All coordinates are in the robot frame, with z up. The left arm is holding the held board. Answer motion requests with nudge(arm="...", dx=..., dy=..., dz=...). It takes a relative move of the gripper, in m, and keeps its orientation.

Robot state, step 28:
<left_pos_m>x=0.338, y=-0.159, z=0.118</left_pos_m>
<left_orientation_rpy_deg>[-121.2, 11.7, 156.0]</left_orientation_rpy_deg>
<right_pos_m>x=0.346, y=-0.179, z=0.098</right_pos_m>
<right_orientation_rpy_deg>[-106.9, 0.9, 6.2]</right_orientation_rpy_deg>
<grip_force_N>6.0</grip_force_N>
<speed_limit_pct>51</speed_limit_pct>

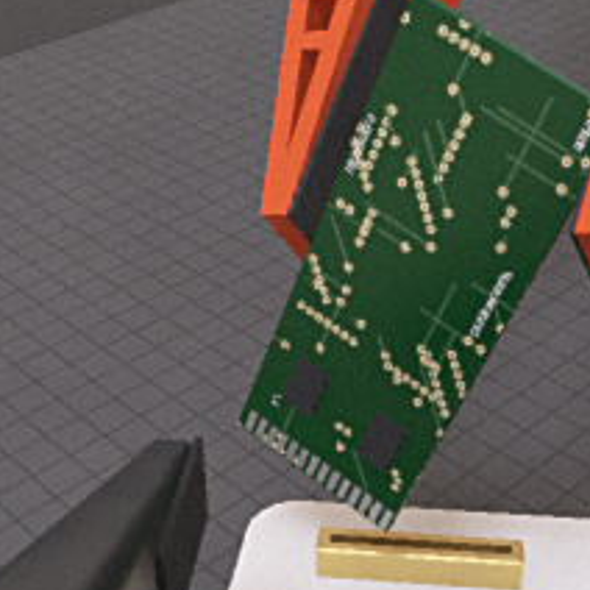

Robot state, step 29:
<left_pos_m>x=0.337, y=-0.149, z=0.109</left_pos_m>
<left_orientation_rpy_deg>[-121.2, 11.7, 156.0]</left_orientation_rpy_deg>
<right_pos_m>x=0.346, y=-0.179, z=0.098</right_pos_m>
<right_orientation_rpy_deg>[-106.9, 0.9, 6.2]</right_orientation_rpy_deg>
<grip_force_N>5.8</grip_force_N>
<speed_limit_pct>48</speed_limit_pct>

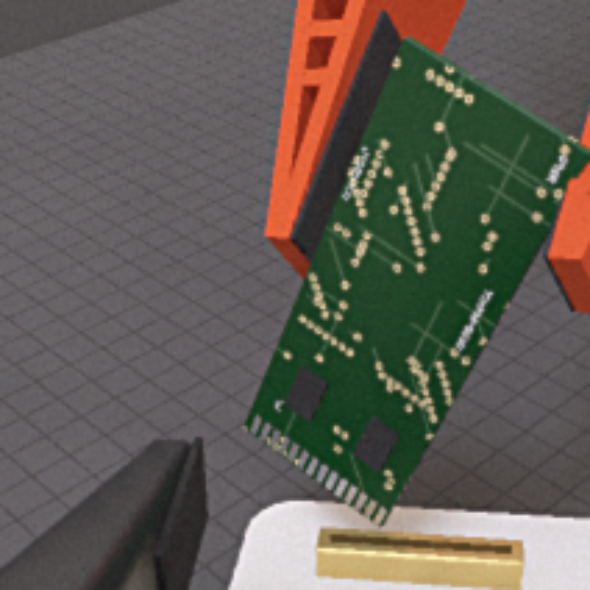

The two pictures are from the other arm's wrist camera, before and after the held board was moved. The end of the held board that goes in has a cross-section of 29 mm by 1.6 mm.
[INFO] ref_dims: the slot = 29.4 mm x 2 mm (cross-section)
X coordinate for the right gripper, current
0.346

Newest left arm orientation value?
[-121.2, 11.7, 156.0]

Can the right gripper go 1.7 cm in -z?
nudge(arm="right", dx=0.000, dy=0.000, dz=-0.017)
